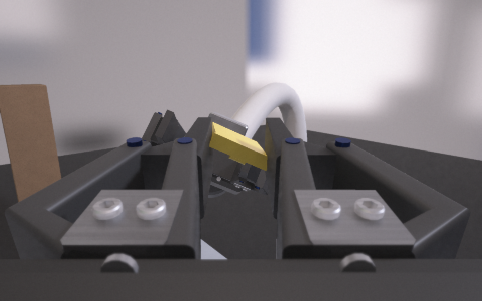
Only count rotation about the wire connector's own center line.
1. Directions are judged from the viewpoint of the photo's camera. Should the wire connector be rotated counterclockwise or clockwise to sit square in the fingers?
counterclockwise
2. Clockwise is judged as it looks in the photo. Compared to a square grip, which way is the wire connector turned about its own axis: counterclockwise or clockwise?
clockwise
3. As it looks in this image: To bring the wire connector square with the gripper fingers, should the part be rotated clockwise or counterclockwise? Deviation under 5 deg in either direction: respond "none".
counterclockwise
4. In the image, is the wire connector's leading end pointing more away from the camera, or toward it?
away
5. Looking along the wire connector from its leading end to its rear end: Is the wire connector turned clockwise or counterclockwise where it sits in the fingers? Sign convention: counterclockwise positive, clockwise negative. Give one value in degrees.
26
